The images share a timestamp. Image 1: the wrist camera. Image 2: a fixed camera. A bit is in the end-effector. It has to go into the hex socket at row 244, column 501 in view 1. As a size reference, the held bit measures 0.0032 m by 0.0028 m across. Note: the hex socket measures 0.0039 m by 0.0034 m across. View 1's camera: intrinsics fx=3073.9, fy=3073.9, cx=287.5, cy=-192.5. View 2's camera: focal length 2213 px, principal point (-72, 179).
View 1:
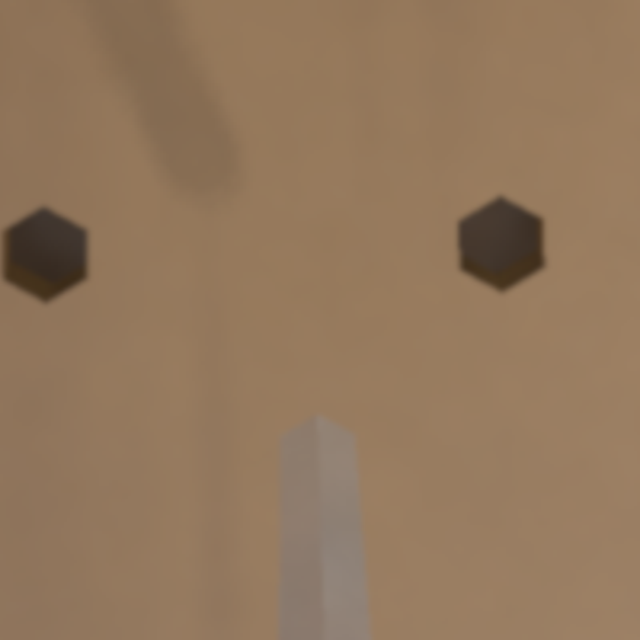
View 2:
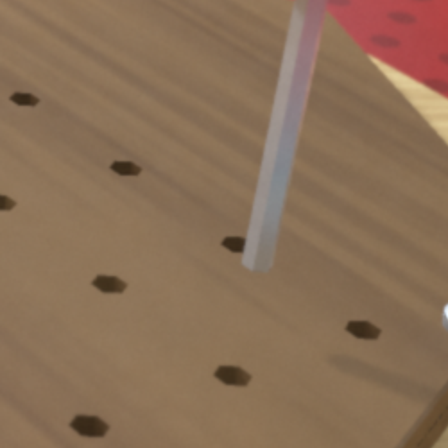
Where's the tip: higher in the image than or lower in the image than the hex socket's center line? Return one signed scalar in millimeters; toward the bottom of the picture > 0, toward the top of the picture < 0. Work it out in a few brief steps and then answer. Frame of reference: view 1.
Tip at (317, 454), hex socket at (501, 244)
Gap along the axis ≈ 6.9 mm
Pushed straight in, it lands at (316, 404)
Its miss has a component of 160.3 px toward the bottom of the picture
Scale that way ≈ 24.84 px/mm
Offset = 160.3 / 24.84 = 6.5 mm
Answer: 6.5

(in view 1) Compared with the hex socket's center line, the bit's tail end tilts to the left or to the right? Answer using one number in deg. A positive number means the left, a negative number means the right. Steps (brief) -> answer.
Tip at (317, 454)
10 mm back along its center line: (320, 538)
If it were straight, that would be at (320, 538)
The difference has a component of 0.0 px to the left
At about 29.24 px/mm, that's 0.0 / 29.24 = 0.0 mm
Its tail end leans asin(0.0 / 10) = 0° that way
Answer: 0

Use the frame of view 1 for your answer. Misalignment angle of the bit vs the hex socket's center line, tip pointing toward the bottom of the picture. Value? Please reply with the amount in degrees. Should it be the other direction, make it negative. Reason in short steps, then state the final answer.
Tip at (317, 454)
10 mm back along its center line: (320, 538)
If it were straight, that would be at (320, 538)
The difference has a component of 0.0 px toward the bottom of the picture
At about 28.62 px/mm, that's 0.0 / 28.62 = 0.0 mm
Its tail end leans asin(0.0 / 10) = 0° that way
Answer: 0

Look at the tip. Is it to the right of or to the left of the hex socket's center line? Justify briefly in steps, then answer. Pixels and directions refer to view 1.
Tip at (317, 454), hex socket at (501, 244)
Gap along the axis ≈ 6.9 mm
Pushed straight in, it lands at (316, 404)
Its miss has a component of 184.8 px to the left
Scale that way ≈ 25.24 px/mm
Offset = 184.8 / 25.24 = 7.3 mm
Answer: Left

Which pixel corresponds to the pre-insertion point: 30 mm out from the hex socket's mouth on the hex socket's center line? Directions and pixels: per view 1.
(571, 463)

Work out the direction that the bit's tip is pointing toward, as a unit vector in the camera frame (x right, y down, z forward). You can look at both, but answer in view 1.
[0.00, -0.08, 1.00]

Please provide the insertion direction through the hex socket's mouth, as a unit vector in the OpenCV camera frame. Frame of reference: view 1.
[0.00, -0.08, 1.00]

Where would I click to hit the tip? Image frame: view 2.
(256, 266)

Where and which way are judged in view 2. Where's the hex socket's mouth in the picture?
(232, 375)

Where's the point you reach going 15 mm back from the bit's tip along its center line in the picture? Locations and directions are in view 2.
(284, 132)

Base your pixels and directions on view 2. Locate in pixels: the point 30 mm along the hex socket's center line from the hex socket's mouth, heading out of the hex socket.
(289, 98)

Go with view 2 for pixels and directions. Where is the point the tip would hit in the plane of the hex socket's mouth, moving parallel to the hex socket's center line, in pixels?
(244, 325)

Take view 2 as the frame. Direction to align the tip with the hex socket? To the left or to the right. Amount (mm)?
0.1 mm left
